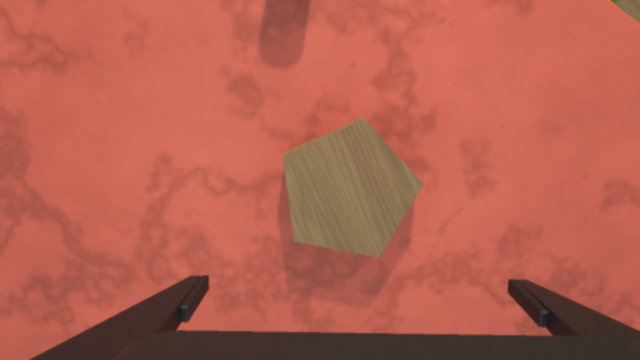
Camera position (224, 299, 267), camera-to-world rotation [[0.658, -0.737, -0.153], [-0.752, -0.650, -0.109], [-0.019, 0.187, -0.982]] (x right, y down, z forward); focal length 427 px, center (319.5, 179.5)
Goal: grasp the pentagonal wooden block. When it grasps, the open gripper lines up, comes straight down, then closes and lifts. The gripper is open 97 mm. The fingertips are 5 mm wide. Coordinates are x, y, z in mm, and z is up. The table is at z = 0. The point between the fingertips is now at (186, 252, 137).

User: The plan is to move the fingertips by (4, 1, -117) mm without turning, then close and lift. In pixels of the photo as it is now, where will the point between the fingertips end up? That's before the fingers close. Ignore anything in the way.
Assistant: (346, 194)

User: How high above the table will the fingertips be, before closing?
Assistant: 19 mm

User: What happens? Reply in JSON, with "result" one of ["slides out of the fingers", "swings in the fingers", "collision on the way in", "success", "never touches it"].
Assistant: {"result": "success"}
